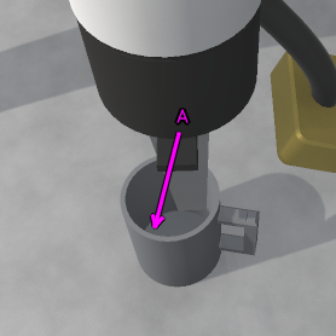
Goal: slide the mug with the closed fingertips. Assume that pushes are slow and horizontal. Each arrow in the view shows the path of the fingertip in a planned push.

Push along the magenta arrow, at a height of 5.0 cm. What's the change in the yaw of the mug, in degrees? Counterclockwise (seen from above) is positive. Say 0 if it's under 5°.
34
